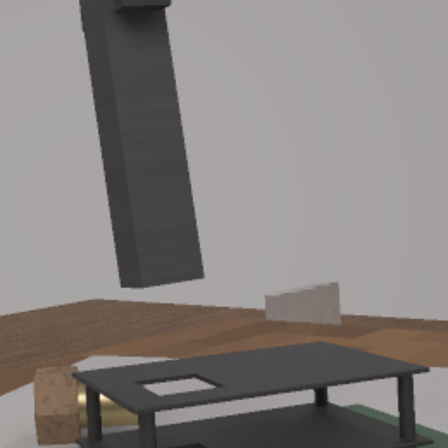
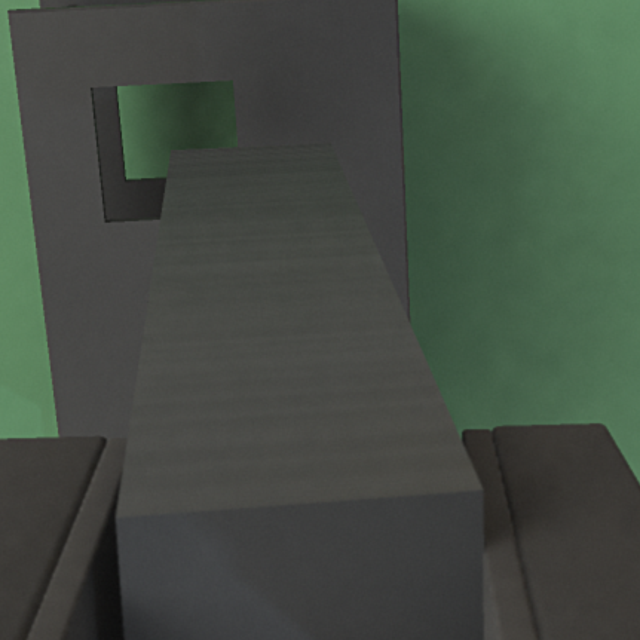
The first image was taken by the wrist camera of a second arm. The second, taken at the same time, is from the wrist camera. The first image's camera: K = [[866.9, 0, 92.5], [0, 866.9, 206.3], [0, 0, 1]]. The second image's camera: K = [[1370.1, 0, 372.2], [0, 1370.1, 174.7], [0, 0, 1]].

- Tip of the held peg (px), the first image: [161, 283]
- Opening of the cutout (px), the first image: [178, 383]
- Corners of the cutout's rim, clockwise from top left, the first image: [132, 381], [194, 373], [226, 386], [159, 395]
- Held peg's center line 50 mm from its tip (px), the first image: [140, 134]
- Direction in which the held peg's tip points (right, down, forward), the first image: [0.14, 0.99, -0.04]
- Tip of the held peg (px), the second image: [254, 223]
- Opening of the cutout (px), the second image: [168, 152]
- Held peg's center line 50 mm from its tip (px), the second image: [269, 345]
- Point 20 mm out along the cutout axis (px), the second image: [152, 189]
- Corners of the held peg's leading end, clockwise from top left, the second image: [170, 150], [330, 142], [335, 294], [179, 303]
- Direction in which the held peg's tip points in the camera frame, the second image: [-0.11, -0.21, 0.97]
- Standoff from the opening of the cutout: 30.4 mm
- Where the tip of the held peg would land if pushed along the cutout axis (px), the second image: [264, 163]
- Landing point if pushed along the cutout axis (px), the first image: [166, 374]
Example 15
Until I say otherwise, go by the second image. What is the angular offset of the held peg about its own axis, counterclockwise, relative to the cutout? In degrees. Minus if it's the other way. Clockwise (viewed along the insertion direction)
-1
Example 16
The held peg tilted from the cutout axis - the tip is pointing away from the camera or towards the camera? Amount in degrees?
Away, 5°
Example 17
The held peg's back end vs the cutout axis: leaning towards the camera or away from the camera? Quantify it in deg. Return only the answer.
Towards, 5°
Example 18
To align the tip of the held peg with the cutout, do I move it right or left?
Left
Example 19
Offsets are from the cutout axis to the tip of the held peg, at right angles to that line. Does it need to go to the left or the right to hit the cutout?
left
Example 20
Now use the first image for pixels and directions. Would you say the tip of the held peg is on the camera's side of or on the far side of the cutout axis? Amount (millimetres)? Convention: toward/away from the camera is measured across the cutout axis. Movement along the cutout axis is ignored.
Far side, 14.8 mm
